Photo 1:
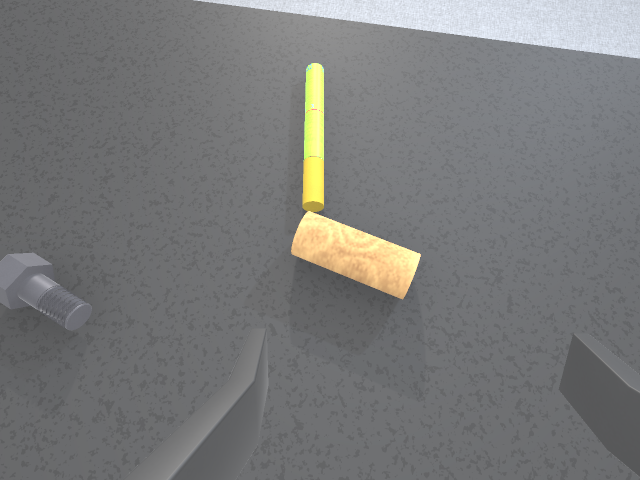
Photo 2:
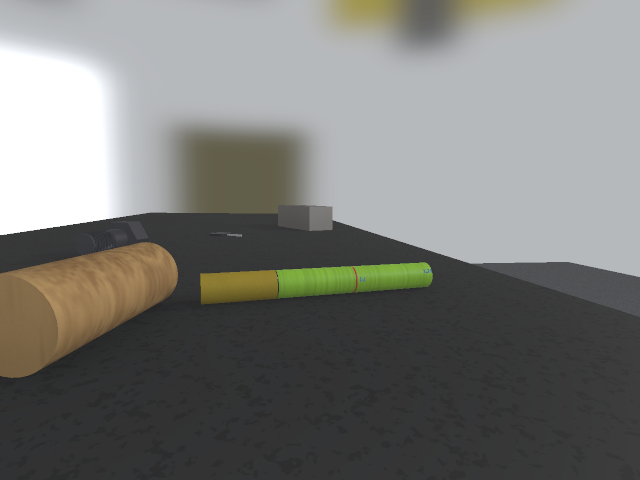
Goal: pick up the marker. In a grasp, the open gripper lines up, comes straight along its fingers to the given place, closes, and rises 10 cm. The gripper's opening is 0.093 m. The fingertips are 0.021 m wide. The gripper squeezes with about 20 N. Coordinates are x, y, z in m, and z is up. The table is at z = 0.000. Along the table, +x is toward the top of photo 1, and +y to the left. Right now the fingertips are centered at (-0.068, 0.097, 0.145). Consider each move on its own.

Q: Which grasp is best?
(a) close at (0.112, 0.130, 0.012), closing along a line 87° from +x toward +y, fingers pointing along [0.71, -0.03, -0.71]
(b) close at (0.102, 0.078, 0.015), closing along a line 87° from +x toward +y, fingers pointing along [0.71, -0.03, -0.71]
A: (a)

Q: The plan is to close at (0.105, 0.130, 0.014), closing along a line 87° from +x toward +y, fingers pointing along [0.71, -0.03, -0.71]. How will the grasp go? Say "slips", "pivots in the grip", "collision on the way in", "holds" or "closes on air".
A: holds

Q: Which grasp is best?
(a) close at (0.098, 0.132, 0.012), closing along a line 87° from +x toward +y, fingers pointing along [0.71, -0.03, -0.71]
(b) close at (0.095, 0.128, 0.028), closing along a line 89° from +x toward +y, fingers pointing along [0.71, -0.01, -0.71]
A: (a)

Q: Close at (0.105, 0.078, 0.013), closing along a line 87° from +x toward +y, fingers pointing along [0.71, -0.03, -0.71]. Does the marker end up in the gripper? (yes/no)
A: no

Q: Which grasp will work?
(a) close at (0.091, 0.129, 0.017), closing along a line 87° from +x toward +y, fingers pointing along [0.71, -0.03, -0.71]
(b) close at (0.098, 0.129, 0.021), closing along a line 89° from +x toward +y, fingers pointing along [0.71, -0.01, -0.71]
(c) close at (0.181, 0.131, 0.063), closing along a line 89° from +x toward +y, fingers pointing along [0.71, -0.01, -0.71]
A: (a)

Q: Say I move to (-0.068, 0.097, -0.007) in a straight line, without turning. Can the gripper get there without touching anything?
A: No.

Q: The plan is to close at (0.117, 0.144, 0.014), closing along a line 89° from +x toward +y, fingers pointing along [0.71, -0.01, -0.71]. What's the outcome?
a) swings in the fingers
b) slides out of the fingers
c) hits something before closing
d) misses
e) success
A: e

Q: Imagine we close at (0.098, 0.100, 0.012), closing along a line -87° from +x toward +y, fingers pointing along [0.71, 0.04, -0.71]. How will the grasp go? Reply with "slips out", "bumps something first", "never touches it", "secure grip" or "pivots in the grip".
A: secure grip

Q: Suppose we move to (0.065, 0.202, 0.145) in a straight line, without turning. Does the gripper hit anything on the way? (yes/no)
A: no
